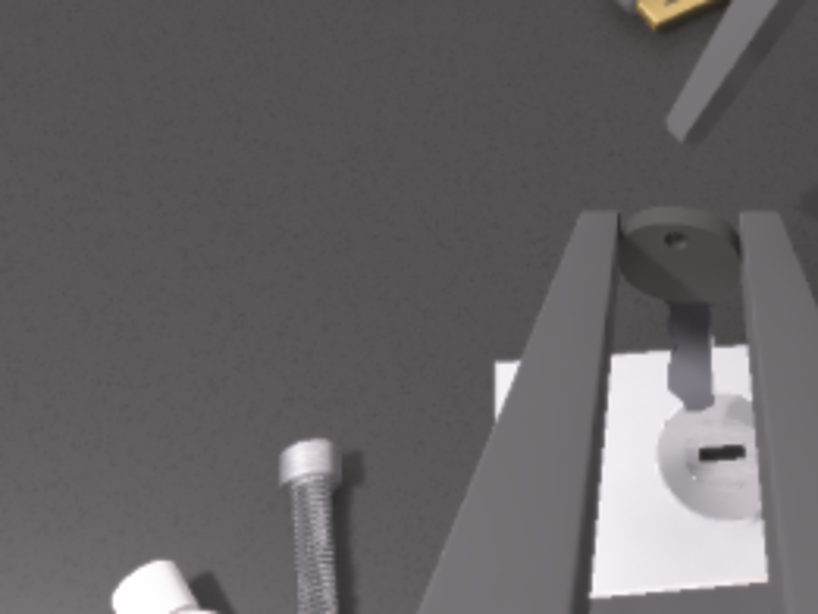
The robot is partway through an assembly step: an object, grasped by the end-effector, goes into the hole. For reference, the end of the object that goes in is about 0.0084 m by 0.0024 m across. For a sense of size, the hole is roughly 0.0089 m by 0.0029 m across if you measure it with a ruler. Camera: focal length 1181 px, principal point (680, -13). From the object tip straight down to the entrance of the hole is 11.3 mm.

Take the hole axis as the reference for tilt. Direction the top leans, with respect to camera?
Away from the camera.
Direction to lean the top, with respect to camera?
Toward the camera.
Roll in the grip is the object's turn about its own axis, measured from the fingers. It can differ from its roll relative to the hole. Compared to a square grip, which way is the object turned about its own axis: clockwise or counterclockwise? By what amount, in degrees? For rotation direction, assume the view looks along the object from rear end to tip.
clockwise, 7 degrees
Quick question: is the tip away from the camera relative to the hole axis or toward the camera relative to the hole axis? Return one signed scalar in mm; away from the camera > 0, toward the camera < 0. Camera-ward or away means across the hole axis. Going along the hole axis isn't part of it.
2.9
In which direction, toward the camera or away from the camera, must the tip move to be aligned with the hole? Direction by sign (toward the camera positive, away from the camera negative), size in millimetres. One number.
2.9
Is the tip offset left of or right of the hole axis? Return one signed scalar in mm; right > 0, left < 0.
-6.5
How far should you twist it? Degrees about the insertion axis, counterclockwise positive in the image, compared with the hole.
+13
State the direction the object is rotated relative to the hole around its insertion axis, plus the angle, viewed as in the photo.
clockwise, 13°
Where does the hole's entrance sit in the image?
(722, 453)
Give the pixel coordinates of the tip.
(693, 406)
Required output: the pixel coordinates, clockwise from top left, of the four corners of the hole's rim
(698, 447), (744, 443), (746, 459), (700, 462)
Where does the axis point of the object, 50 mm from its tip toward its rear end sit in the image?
(678, 230)
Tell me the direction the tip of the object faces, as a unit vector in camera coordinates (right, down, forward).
[0.05, 0.78, 0.63]
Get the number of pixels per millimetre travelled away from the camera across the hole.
5.2
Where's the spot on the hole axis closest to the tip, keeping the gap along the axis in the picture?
(726, 426)
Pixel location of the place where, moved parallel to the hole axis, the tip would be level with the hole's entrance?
(690, 433)
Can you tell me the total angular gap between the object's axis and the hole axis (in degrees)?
8 degrees
